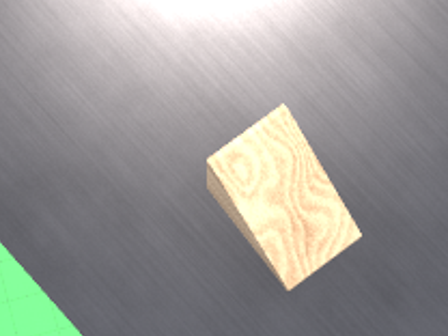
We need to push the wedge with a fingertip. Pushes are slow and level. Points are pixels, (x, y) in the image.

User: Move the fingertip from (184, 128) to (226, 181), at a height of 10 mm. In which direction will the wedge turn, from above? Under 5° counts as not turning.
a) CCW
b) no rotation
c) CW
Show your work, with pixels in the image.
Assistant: In the image, it goes mostly down.
The center of mass is at (273, 188).
The push's line passes left of the center of mass.
Pushing down, left of the center of mass, turns it counterclockwise.
Answer: a
